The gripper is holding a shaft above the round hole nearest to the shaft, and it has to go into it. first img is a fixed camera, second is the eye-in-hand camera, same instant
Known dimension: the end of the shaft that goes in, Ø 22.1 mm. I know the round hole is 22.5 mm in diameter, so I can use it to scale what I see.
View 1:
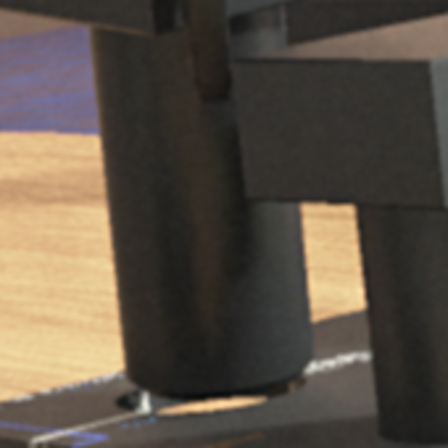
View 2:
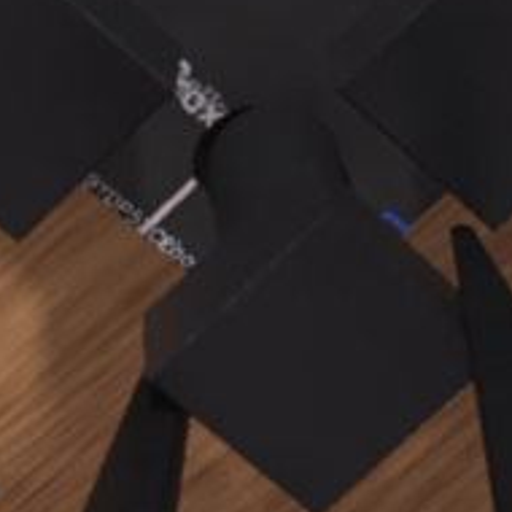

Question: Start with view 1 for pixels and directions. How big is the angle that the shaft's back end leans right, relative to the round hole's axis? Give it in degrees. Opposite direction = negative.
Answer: 1
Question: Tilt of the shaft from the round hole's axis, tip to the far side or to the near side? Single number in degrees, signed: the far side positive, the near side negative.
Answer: 6
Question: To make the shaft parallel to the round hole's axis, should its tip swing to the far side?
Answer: No
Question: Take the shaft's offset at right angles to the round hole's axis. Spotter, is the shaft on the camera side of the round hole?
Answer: Yes
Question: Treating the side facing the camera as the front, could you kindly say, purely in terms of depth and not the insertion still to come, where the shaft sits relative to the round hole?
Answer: In front of it
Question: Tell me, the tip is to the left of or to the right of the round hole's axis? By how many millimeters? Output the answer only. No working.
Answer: 1 mm right
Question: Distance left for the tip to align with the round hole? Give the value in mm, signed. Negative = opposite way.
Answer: 1
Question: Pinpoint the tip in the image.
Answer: (221, 377)
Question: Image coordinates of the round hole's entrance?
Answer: (210, 391)
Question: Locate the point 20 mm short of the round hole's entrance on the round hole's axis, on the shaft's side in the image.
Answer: (190, 221)
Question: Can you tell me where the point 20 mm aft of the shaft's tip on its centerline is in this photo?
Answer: (204, 208)
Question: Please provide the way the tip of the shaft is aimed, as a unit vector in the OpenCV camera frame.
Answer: [0.10, 0.96, 0.26]
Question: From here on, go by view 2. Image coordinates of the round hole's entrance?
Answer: (259, 165)
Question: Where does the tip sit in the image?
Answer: (273, 161)
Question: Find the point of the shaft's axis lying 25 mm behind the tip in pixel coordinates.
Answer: (291, 234)
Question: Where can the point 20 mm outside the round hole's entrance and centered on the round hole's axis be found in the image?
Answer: (259, 226)
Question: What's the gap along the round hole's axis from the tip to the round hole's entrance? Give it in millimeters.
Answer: 2 mm
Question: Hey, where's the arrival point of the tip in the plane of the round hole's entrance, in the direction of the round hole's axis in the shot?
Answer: (273, 156)
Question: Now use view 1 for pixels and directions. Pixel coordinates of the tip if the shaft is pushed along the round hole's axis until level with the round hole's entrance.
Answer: (223, 394)
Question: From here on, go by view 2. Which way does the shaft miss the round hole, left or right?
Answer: right
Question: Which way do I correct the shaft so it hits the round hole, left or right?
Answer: left
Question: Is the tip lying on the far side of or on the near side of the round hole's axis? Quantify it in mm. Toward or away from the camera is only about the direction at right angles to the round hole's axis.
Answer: 2 mm to the near side
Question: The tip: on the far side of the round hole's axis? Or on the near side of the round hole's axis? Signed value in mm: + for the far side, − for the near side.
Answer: -2
